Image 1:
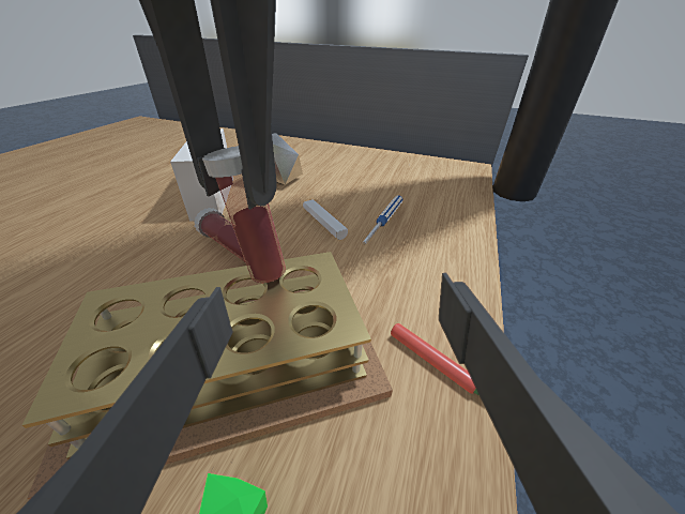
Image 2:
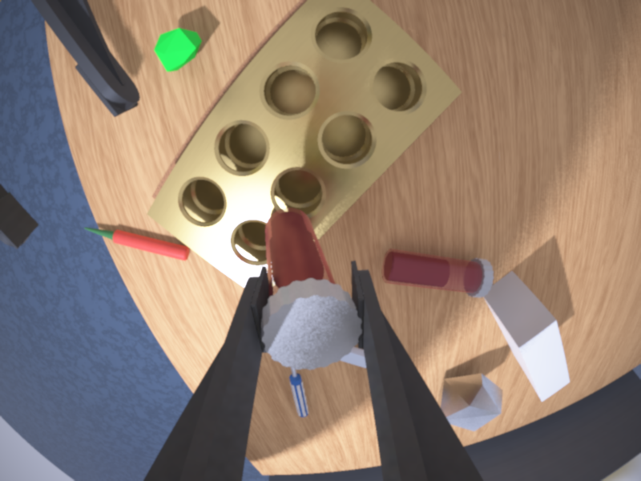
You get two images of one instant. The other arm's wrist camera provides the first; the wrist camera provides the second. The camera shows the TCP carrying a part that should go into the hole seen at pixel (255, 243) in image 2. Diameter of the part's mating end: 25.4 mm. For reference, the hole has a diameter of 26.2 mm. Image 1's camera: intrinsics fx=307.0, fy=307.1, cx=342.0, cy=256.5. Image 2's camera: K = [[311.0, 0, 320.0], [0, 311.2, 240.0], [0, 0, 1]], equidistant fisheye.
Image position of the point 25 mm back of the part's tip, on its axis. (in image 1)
(259, 243)

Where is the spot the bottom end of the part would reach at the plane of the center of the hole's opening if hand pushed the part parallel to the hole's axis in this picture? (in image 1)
(269, 277)

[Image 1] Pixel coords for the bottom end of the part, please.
(268, 273)

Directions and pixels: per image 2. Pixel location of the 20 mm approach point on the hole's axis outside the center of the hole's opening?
(248, 260)

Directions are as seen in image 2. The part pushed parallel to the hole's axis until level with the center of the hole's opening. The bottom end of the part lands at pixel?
(289, 226)

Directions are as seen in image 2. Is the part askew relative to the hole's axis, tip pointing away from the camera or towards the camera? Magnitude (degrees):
3° away

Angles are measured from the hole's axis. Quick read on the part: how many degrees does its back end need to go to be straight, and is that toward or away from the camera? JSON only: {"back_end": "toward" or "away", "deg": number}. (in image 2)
{"back_end": "away", "deg": 3}

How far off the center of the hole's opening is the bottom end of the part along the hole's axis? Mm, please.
3.8 mm

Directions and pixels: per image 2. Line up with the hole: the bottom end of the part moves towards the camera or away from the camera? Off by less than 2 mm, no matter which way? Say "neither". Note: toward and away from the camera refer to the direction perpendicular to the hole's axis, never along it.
Away

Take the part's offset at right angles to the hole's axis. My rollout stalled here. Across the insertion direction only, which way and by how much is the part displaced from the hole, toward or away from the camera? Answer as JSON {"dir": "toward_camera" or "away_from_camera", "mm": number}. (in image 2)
{"dir": "toward_camera", "mm": 16.8}

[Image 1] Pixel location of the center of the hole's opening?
(300, 278)

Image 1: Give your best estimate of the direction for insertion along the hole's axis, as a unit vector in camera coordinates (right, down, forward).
[-0.02, 0.79, 0.61]

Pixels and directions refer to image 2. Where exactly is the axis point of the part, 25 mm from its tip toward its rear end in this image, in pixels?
(293, 249)

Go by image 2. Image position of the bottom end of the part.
(288, 228)

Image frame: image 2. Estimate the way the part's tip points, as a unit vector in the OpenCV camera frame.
[-0.18, -0.42, 0.89]

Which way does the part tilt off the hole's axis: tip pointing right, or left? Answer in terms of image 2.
Left

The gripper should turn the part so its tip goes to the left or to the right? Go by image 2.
So the tip goes to the right.

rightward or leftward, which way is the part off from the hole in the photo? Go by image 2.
rightward

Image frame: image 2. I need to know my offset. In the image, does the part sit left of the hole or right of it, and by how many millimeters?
Right of it, 15.5 mm

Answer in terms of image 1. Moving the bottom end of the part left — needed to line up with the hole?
No

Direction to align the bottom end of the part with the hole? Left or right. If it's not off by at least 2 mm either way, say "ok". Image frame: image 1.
Right
